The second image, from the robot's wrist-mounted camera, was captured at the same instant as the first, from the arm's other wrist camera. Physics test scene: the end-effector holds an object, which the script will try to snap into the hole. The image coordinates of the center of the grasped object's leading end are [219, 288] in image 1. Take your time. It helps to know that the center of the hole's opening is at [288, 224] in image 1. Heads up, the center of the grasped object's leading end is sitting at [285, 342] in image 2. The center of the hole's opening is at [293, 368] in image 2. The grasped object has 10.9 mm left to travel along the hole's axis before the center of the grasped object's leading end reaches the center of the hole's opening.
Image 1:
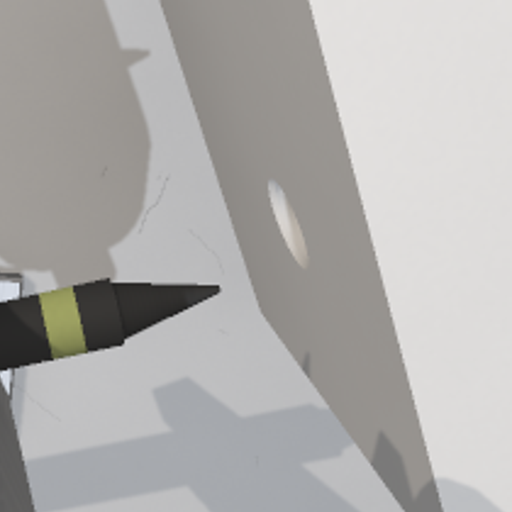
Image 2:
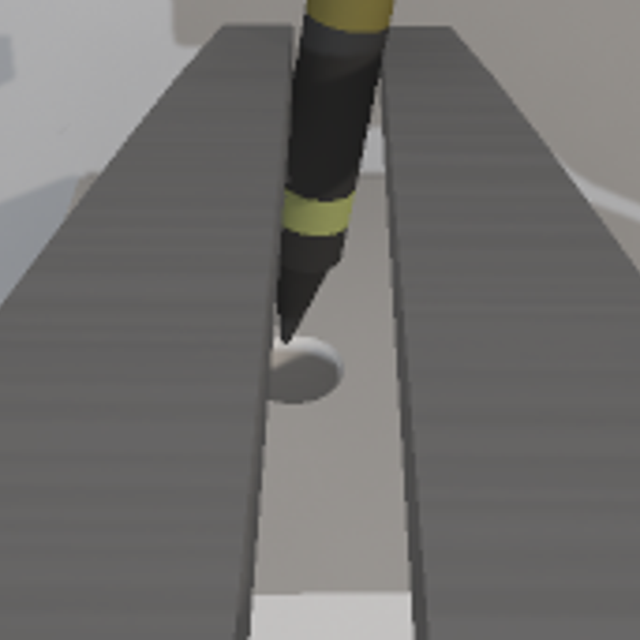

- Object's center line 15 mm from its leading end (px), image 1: [89, 317]
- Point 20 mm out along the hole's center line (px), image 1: [129, 285]
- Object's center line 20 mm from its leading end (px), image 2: [316, 179]
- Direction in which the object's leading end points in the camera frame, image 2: [-0.17, 0.90, 0.41]
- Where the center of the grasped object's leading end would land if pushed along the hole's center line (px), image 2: [286, 421]
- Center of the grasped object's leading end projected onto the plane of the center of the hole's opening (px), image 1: [313, 253]
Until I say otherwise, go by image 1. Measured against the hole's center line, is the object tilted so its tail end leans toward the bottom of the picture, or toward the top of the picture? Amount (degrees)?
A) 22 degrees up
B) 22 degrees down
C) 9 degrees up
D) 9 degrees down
C
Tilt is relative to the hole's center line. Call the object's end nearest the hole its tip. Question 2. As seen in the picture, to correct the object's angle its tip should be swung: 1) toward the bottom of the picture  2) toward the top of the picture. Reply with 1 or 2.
2
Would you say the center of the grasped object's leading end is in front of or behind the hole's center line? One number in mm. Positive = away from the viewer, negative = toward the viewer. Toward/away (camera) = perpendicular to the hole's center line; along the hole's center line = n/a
-7.5
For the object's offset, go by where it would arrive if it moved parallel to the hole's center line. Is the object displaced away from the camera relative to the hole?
No
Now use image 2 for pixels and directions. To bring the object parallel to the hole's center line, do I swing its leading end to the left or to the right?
Right
